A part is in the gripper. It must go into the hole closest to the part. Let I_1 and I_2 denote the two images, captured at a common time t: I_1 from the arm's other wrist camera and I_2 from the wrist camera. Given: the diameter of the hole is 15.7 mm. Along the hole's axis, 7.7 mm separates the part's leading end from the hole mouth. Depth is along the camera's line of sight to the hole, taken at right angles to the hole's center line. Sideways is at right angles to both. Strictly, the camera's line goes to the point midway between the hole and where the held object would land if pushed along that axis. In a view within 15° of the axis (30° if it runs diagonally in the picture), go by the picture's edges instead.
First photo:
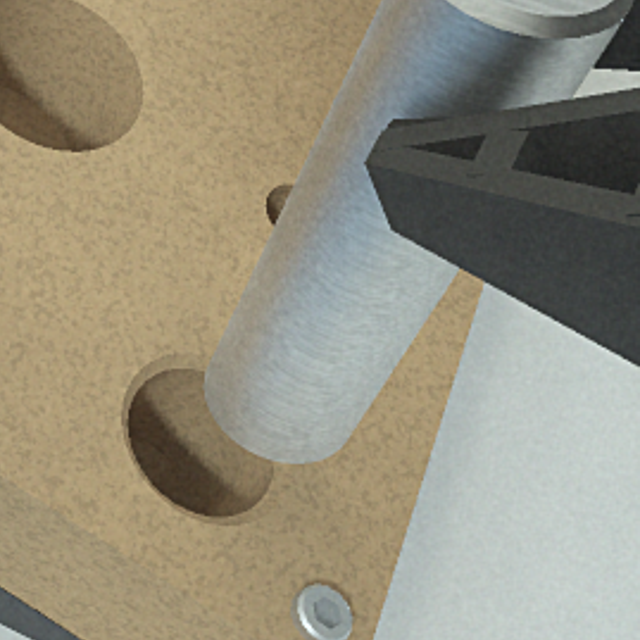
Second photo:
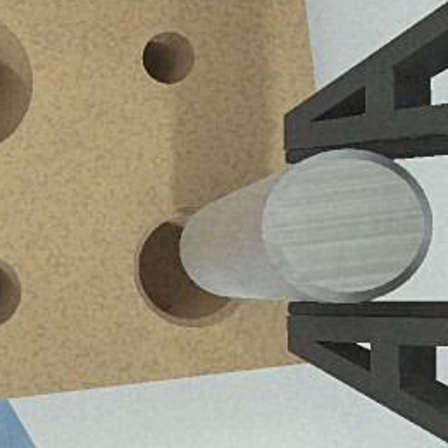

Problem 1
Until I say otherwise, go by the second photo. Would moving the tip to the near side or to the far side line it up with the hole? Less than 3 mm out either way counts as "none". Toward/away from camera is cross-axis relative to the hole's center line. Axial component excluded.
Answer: none
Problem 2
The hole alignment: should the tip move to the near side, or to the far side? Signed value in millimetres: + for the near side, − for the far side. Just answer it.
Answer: 2
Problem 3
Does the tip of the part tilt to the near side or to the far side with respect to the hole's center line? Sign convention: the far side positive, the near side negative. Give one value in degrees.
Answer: 15
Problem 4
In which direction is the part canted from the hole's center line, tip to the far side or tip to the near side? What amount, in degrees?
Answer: far side, 15°
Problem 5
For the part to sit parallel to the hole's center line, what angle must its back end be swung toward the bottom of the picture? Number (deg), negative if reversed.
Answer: 1
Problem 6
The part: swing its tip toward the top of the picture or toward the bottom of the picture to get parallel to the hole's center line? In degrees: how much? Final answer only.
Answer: up, 1°
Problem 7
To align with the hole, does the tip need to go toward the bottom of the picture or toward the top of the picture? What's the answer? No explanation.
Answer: down
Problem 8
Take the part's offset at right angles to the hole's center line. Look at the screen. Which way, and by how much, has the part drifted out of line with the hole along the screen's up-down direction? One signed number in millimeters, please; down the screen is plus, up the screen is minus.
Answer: -3 mm
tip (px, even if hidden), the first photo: (275, 404)
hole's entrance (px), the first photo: (206, 436)
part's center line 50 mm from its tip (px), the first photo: (478, 42)
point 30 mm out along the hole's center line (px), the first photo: (380, 314)
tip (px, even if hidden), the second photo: (230, 247)
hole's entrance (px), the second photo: (193, 267)
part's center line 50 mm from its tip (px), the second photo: (324, 230)
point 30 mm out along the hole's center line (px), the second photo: (296, 264)
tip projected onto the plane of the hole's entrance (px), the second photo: (207, 249)
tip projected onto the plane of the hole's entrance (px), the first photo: (235, 431)
